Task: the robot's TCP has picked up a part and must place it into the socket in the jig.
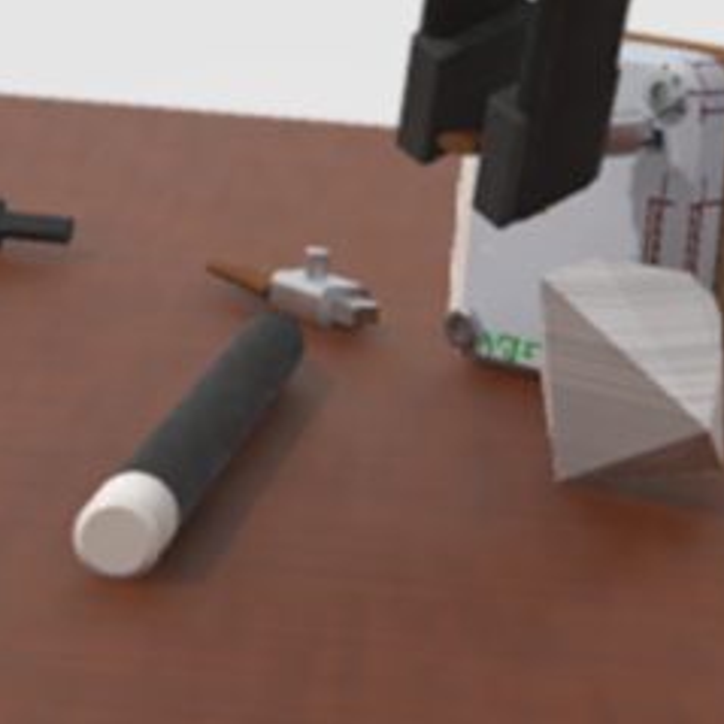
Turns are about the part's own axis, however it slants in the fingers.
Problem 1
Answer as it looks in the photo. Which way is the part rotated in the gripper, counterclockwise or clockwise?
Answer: Counterclockwise
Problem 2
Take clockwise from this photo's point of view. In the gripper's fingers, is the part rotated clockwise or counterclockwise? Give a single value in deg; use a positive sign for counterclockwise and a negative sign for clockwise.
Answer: 21
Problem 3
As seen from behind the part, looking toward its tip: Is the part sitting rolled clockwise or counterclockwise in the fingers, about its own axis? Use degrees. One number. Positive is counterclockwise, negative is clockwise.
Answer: 21
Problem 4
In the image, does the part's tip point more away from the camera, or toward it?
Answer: Away
